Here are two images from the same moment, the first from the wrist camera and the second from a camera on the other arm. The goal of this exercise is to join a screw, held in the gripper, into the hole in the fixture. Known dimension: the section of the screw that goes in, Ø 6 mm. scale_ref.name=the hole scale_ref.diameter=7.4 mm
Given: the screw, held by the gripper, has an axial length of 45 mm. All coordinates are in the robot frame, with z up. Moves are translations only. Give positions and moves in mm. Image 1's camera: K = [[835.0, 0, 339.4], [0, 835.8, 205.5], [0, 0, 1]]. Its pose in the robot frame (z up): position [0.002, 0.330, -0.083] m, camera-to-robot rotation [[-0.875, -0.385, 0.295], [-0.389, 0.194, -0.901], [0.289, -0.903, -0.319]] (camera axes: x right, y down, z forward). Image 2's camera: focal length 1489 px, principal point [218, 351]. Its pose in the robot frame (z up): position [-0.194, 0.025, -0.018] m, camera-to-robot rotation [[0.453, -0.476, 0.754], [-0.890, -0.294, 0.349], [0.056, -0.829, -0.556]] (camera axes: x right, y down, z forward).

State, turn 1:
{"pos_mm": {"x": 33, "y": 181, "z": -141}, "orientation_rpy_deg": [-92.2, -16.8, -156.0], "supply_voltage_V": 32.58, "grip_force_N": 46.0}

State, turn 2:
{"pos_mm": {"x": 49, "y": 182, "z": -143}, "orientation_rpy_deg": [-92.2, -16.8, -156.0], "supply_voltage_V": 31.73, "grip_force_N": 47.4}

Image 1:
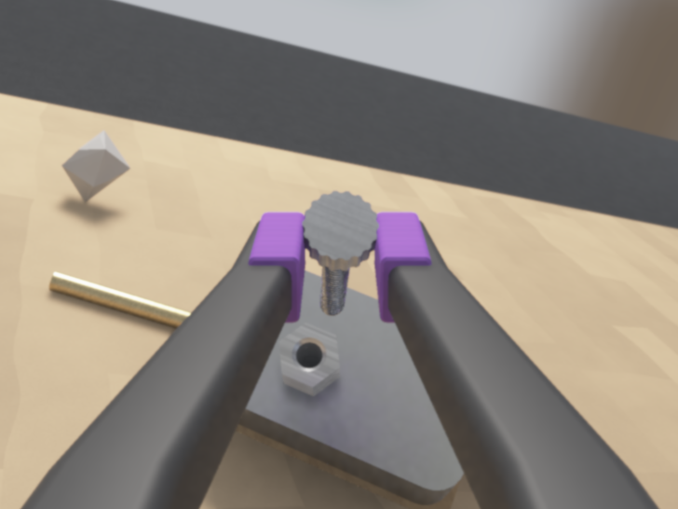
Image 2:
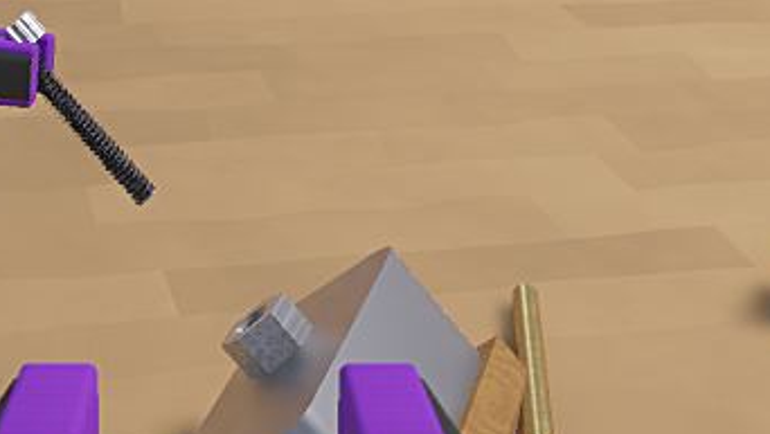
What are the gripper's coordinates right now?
{"x": 49, "y": 182, "z": -143}

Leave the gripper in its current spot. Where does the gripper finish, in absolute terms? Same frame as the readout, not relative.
{"x": 49, "y": 182, "z": -143}

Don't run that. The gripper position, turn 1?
{"x": 33, "y": 181, "z": -141}
